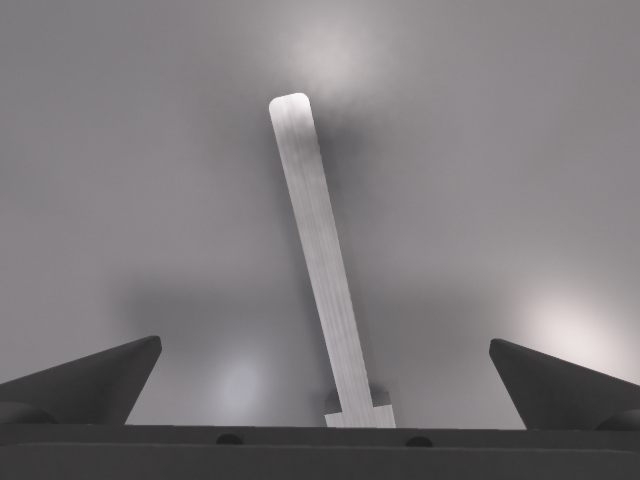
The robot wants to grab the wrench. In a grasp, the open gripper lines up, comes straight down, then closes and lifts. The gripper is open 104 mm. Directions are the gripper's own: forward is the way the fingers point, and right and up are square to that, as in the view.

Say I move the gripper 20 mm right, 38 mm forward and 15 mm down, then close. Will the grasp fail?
No
